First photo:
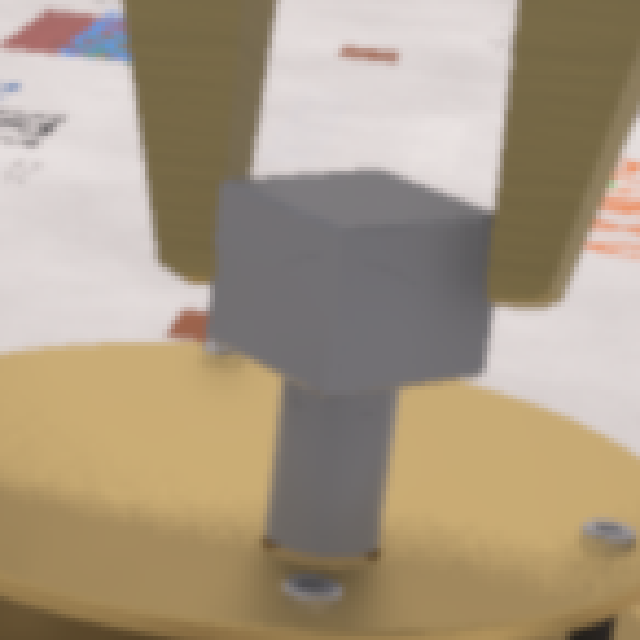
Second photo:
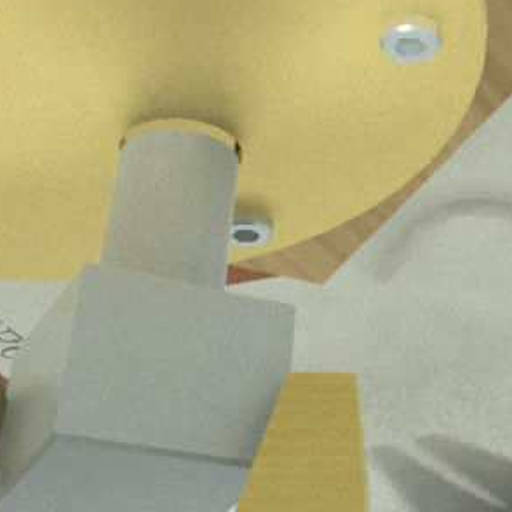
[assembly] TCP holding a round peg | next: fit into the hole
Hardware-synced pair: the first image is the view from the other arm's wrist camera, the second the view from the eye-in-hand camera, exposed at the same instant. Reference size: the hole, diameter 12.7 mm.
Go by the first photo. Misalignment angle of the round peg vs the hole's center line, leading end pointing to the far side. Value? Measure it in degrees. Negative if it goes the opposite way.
0.3

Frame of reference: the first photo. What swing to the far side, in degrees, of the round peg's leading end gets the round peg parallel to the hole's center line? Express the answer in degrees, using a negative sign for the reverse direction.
-0.3
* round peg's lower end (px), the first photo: (322, 535)
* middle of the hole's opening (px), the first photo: (321, 546)
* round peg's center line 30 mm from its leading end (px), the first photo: (356, 253)
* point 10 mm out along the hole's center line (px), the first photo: (332, 456)
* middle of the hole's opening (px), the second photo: (181, 152)
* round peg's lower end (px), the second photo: (179, 161)
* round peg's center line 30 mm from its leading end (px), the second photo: (139, 433)
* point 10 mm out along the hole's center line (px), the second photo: (168, 233)
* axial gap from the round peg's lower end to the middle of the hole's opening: 1 mm
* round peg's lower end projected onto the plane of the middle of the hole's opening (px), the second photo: (180, 152)
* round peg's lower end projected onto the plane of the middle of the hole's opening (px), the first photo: (320, 546)

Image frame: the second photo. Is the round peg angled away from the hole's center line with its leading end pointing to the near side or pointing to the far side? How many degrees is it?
near side, 0.2°
